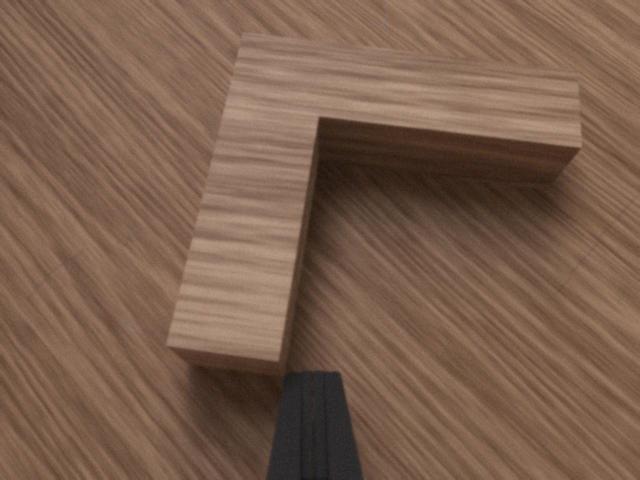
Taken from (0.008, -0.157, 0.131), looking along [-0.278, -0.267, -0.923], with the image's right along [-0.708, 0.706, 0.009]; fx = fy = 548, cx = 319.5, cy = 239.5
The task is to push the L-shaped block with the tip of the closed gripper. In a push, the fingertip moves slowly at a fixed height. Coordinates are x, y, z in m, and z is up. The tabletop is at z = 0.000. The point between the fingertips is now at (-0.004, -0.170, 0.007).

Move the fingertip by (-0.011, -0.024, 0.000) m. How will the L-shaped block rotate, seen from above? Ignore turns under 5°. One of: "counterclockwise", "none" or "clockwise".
clockwise
